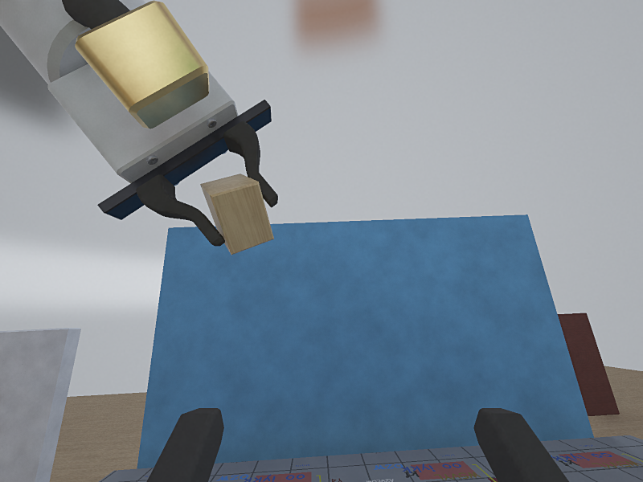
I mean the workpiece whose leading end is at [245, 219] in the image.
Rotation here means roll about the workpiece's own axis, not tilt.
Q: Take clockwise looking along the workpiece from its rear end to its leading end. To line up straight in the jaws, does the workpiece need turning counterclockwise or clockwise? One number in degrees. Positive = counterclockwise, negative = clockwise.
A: -19.3
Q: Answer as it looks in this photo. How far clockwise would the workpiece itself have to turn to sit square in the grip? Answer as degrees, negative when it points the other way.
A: -19.3
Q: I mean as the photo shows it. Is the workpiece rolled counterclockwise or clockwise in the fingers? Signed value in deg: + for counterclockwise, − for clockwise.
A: -19.3
